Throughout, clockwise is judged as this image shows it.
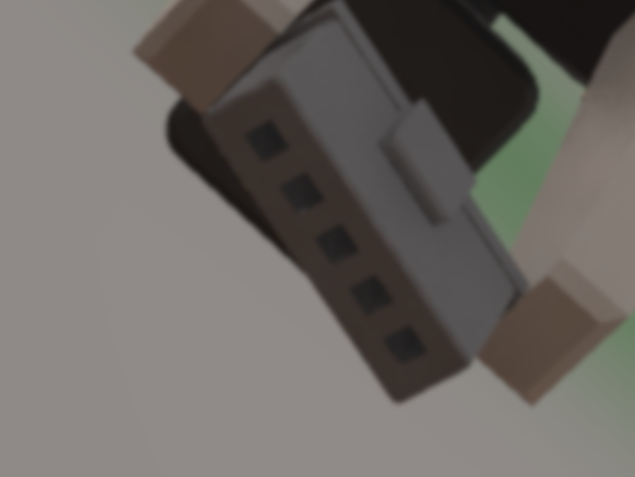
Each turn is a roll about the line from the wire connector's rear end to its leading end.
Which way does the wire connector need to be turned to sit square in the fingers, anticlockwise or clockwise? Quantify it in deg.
15 degrees anticlockwise
